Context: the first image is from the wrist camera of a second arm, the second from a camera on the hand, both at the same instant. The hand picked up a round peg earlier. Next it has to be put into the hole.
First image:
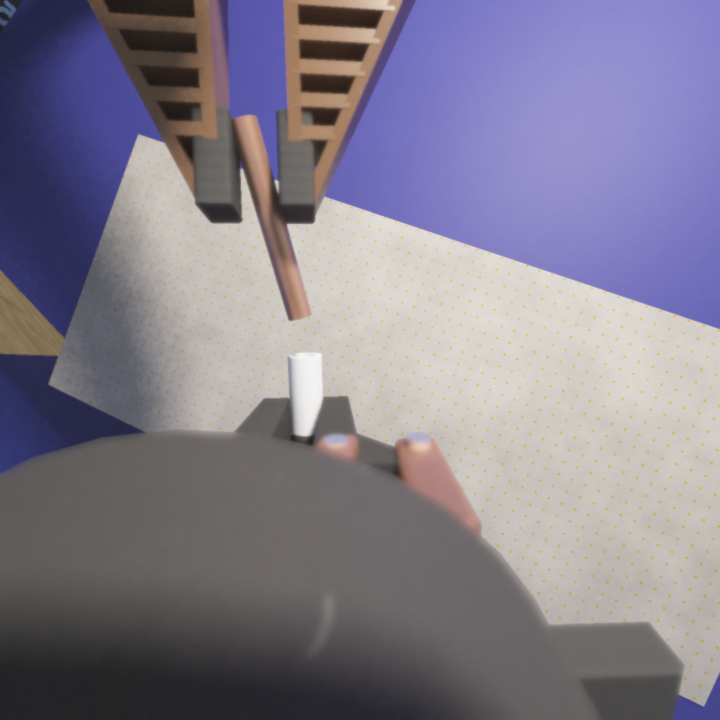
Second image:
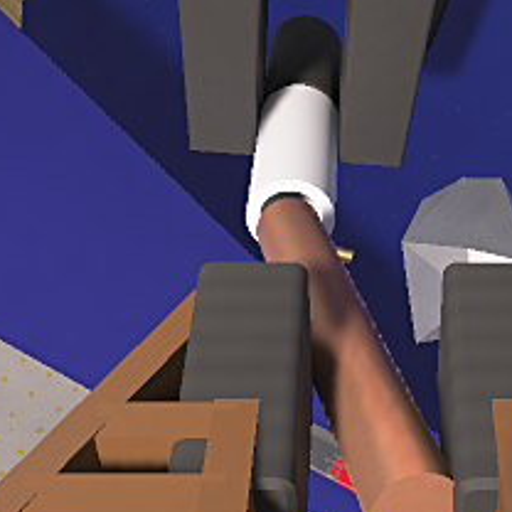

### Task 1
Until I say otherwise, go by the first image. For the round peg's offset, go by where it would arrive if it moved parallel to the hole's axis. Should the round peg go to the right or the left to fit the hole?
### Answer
It should go to the right.

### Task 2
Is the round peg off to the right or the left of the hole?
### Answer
It's off to the left.

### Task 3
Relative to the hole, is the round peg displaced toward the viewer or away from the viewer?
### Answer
Toward the viewer

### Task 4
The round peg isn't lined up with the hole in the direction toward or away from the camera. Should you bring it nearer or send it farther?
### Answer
Farther

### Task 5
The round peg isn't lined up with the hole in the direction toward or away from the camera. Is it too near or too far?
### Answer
Too near

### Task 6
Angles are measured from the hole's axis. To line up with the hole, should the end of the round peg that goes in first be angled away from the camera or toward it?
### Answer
toward

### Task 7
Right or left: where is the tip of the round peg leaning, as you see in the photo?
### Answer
right

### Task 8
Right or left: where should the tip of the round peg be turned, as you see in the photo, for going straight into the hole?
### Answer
left

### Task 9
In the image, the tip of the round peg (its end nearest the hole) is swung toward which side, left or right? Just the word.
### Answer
right
